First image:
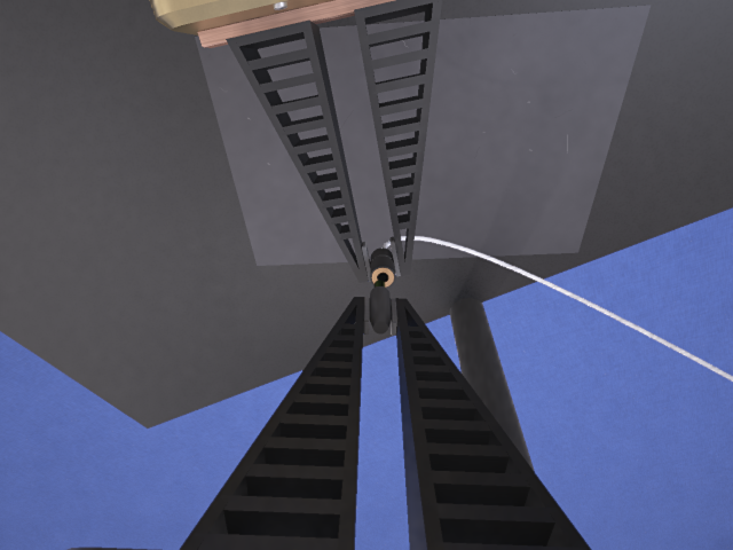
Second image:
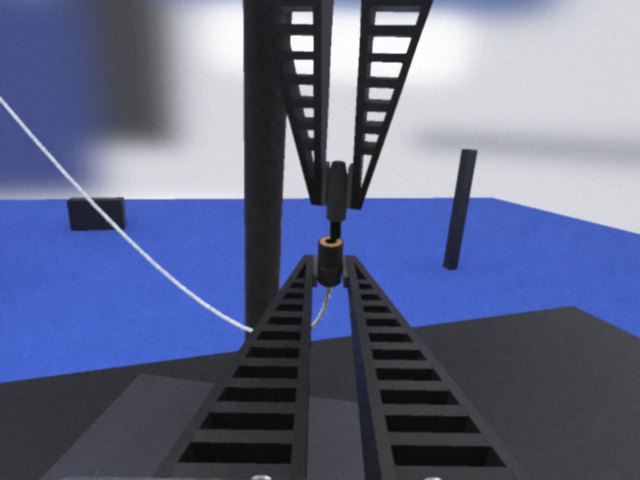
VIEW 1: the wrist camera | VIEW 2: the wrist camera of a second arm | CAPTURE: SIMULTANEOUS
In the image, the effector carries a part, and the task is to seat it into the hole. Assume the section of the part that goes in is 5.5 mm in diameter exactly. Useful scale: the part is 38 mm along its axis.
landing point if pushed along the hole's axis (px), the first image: x=379, y=283
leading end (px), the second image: x=335, y=238
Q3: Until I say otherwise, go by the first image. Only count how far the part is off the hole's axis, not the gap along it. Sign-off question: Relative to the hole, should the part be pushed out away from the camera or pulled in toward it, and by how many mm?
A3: In toward the camera, 3 mm
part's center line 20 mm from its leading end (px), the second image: x=336, y=200
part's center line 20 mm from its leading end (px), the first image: x=380, y=304
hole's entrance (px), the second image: x=330, y=241
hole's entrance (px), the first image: x=382, y=277
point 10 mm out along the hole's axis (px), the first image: x=383, y=287
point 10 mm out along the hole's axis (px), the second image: x=331, y=222
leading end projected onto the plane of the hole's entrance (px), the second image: x=335, y=238
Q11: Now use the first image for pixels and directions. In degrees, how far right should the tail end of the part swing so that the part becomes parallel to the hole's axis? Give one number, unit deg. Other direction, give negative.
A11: 0
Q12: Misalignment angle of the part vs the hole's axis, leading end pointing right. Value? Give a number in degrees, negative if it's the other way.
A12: 0
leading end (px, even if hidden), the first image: x=379, y=284
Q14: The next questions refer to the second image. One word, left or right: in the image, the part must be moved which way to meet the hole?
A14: left
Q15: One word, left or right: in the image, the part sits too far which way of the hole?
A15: right
